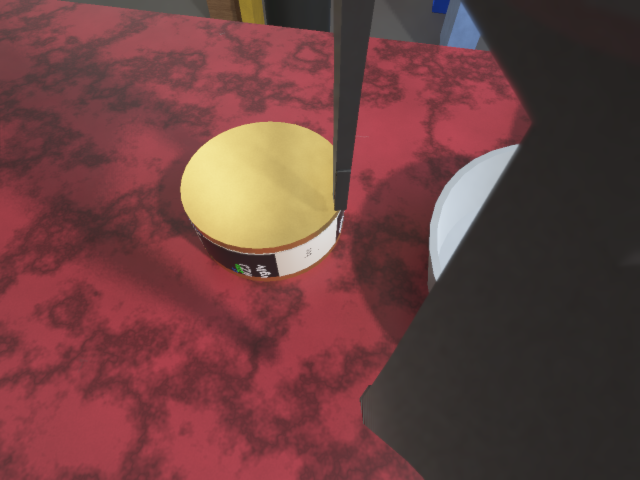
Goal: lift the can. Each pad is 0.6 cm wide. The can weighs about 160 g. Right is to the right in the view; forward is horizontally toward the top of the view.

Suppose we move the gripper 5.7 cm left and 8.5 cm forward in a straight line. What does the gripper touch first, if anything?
Nothing
